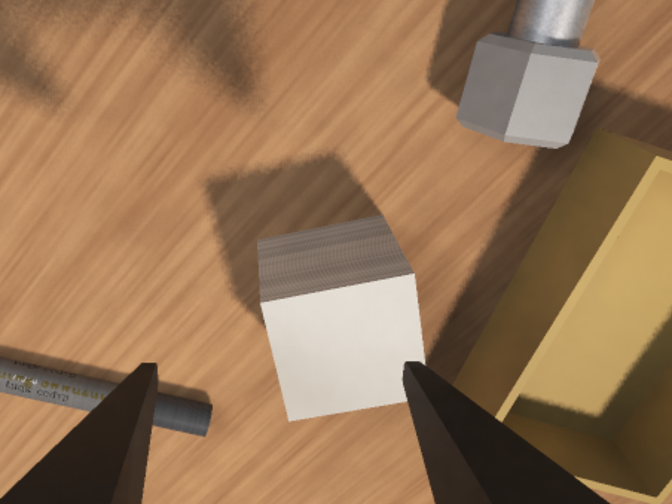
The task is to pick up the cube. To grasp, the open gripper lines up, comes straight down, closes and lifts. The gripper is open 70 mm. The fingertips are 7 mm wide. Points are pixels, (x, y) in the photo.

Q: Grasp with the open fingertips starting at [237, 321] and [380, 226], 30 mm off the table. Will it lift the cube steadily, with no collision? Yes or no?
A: No
